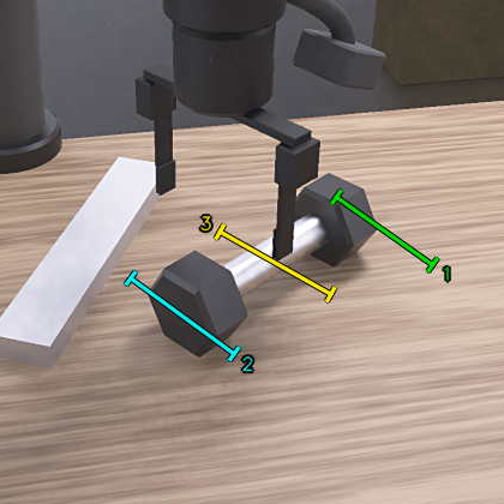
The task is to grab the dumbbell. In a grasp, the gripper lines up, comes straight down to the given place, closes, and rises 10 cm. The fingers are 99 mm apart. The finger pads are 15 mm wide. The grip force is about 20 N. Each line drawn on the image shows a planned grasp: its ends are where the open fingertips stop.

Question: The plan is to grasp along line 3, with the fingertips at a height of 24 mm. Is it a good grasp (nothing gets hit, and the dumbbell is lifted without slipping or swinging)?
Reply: Yes
